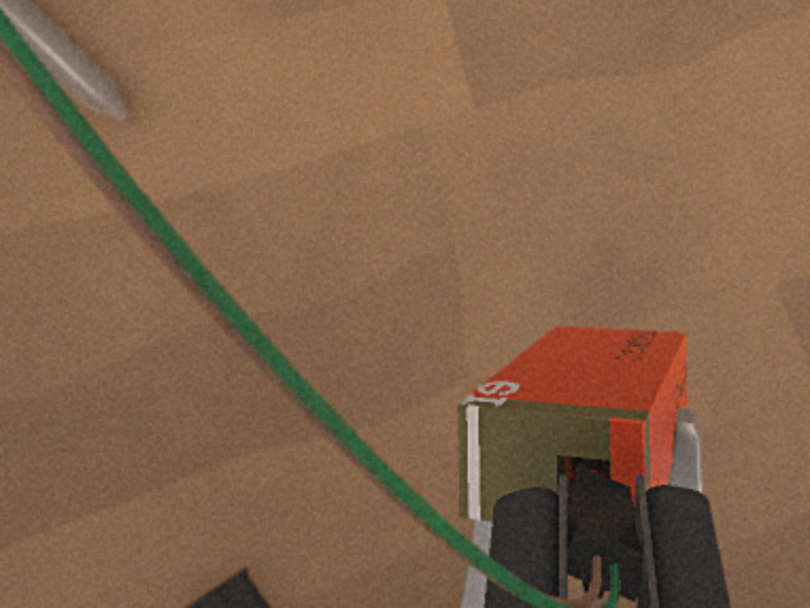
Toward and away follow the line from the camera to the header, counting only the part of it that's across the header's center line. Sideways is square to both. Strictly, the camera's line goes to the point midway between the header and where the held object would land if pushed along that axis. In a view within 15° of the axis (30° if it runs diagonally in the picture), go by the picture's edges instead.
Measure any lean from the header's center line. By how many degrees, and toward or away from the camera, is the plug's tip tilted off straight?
11 degrees, away from the camera.

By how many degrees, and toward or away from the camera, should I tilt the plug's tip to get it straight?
11 degrees, toward the camera.

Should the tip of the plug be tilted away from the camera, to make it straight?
No

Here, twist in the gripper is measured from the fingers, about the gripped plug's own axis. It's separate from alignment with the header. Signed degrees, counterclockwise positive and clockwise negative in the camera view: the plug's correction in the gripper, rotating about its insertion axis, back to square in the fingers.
23°

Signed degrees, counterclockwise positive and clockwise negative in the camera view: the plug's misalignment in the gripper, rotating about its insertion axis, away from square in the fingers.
-23°

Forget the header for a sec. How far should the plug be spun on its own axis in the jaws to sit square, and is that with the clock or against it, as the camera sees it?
23 degrees against the clock

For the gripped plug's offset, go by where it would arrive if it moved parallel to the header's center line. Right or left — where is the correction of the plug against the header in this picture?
Left

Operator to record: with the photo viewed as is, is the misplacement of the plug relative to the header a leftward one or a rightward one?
Rightward

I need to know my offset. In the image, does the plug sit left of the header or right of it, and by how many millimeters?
Right of it, 2.6 mm

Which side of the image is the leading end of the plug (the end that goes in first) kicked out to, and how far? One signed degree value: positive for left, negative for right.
13°

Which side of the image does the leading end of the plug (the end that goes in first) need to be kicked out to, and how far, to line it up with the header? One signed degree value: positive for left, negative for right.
-13°

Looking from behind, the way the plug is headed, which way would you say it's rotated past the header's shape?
Clockwise.
